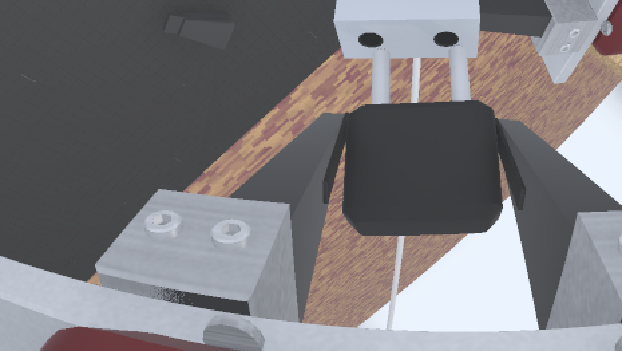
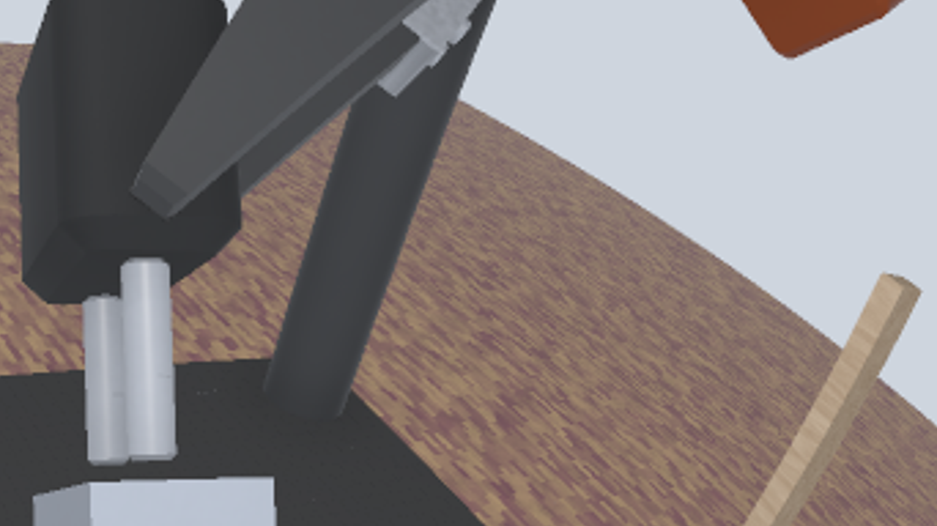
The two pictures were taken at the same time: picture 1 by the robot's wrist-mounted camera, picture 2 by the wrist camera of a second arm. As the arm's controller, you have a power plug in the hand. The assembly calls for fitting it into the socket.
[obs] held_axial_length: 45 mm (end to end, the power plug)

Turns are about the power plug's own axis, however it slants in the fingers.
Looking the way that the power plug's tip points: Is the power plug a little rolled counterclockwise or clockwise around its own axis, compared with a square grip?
Counterclockwise

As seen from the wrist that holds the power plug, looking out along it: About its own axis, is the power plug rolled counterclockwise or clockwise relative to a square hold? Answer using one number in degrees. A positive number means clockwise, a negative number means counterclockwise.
-5.0

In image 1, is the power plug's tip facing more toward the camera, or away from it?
Away
